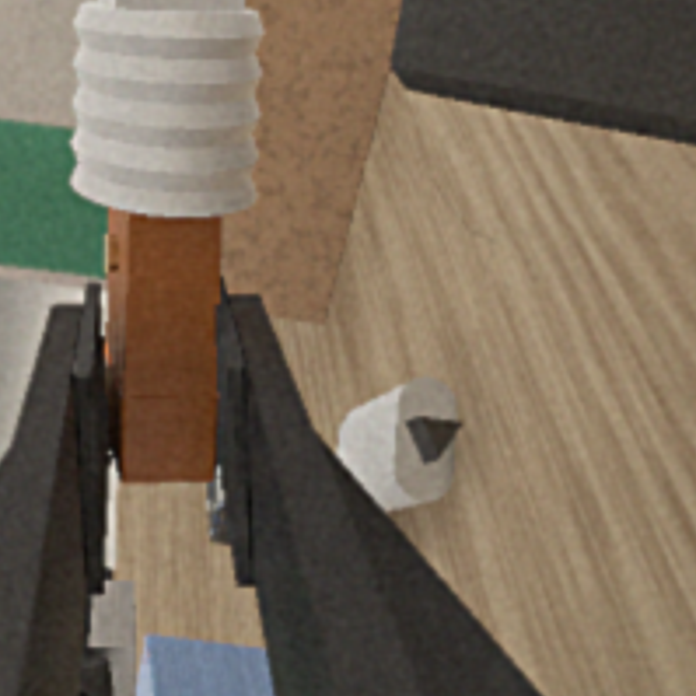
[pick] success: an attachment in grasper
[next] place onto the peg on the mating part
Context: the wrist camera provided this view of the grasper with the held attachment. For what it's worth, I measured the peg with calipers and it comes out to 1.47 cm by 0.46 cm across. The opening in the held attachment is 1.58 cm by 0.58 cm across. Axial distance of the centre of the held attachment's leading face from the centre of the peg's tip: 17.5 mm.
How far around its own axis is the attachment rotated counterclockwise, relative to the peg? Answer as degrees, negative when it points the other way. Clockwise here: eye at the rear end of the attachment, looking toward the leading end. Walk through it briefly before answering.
Across its leading end, its midline runs from [109, 449] to [200, 447]
Matched to the peg, that would run from [108, 447] to [201, 449]
So it's rolled about 7° counterclockwise
So: +7

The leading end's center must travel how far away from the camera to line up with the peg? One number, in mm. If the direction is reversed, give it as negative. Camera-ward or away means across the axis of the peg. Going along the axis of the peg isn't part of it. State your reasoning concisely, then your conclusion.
Leading end at [155, 448], peg at [113, 612]
Gap along the axis ≈ 17.5 mm
Pushed straight on, it lands at [157, 602]
Its miss has a component of 8.5 px farther from the camera
Scale that way ≈ 4.43 px/mm
Offset = 8.5 / 4.43 = 1.9 mm
So: -1.9

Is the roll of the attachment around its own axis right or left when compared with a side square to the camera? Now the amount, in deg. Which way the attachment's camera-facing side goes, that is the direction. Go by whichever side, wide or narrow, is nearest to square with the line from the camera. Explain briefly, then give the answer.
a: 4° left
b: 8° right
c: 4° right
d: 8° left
Across its leading end, its midline runs from [109, 449] to [200, 447]
Square to the camera, that would run from [109, 447] to [201, 449]
So it's rolled about 8° right
So: b

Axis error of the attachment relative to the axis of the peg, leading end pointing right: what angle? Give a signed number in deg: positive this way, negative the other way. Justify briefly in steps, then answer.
Leading end at [155, 448]
30 mm back along its center line: [162, 168]
If it were straight, that would be at [151, 168]
The difference has a component of 11.8 px right
At about 9.83 px/mm, that's 11.8 / 9.83 = 1.2 mm
Its rear end leans asin(1.2 / 30) = 2° that way, so its leading end points left
So: -2

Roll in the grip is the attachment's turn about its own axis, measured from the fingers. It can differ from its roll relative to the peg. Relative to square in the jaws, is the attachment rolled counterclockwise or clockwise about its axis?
Counterclockwise

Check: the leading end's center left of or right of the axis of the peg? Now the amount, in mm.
4.7 mm right

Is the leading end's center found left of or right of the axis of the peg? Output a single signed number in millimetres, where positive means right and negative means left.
+4.7
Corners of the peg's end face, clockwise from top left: [93, 581], [135, 580], [134, 646], [89, 647]
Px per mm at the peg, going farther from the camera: 4.5
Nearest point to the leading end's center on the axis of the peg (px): [110, 456]
